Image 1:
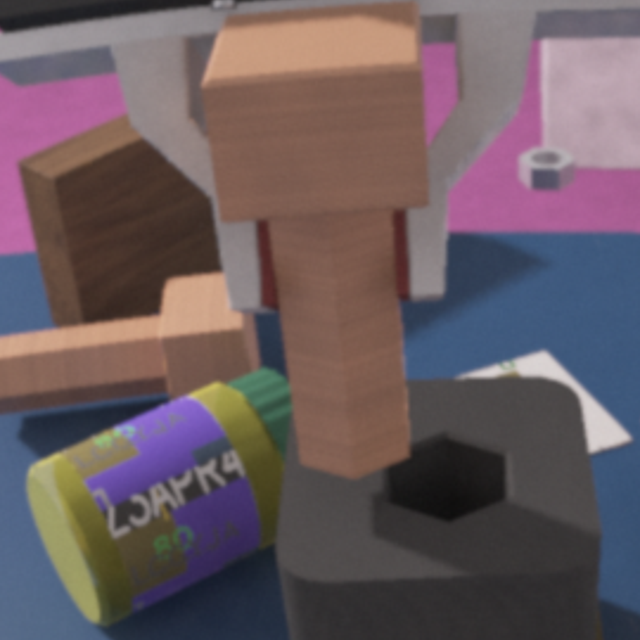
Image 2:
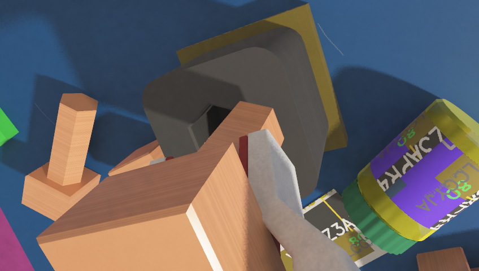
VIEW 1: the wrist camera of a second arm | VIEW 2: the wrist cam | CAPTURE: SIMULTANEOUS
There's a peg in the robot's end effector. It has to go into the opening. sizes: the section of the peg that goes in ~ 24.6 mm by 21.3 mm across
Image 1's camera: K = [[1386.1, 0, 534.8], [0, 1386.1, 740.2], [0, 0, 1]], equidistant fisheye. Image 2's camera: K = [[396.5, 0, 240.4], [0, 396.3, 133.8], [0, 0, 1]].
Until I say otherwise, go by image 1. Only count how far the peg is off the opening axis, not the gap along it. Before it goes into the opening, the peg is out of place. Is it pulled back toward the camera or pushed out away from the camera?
Pulled back
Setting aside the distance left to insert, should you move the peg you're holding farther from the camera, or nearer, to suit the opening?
Farther
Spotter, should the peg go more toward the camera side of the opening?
No
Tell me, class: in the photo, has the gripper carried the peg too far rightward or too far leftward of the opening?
It has carried it too far leftward.
